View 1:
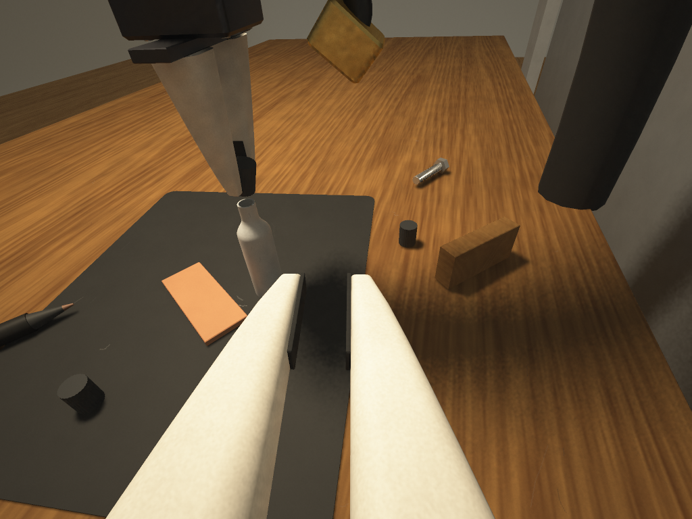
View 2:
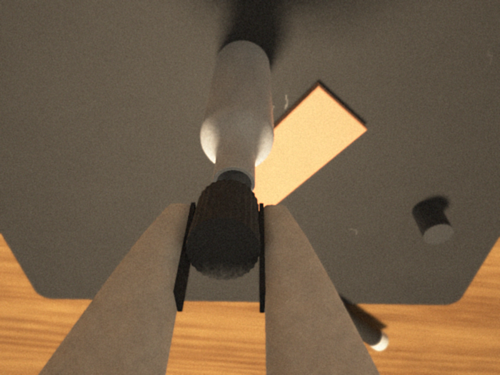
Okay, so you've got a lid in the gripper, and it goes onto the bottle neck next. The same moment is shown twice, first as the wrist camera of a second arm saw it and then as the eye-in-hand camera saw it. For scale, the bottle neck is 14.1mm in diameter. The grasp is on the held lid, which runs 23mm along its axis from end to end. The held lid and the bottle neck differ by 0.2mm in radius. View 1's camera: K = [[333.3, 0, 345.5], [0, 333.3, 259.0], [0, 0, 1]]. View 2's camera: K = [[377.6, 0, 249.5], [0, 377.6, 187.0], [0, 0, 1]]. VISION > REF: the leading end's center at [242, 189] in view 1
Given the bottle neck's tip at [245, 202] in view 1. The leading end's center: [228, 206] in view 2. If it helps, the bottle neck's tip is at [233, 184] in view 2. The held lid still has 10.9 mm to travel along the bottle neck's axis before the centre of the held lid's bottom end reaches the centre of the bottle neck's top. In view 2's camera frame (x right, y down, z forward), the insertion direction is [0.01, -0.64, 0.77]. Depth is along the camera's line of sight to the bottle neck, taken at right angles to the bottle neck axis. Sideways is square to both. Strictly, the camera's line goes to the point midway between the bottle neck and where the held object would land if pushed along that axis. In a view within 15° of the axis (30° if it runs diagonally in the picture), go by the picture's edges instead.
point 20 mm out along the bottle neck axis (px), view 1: [239, 179]
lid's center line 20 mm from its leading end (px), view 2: [223, 242]
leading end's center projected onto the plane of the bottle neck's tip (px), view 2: [230, 184]
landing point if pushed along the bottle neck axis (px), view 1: [246, 202]
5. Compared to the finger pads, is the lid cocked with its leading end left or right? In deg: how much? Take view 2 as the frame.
left, 1 deg
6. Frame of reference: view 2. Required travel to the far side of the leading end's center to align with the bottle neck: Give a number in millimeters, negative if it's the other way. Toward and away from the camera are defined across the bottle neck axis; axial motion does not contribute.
0
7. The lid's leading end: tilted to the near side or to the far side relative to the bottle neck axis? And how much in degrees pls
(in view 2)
far side, 16 deg
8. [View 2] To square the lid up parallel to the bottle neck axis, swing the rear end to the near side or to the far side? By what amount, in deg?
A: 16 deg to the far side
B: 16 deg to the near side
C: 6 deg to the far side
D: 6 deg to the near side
A
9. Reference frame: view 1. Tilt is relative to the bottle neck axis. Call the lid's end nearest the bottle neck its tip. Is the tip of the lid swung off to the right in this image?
No.
